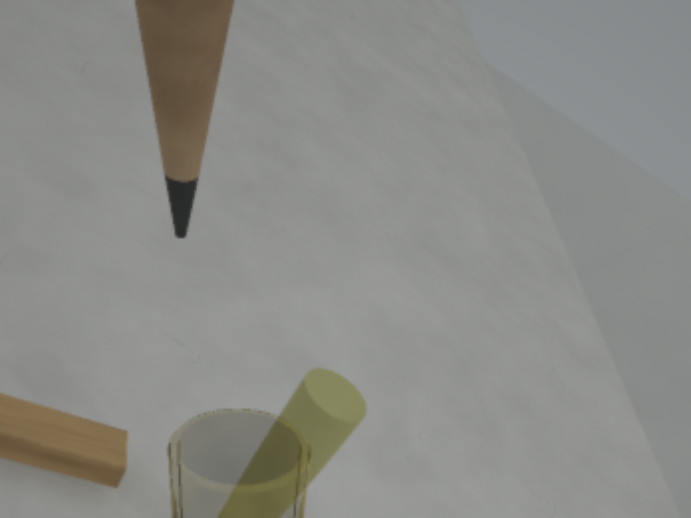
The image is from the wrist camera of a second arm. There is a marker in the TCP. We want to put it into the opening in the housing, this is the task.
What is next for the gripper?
Swing the marker's rear end 3° left and 9° away from the camera, pivoting on its leading end. Move the marker 9.2 mm right and 25.2 mm toward the camera. Then slide it straight in.

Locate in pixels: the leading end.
[180, 235]

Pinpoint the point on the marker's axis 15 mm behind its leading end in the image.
[182, 134]

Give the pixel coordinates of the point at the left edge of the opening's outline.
[177, 446]

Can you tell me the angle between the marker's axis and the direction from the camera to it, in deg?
60°

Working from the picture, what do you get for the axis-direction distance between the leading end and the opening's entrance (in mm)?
23.1 mm

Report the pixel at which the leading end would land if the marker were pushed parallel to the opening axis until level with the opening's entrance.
[185, 366]

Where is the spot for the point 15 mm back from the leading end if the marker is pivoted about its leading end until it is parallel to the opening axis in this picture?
[177, 128]
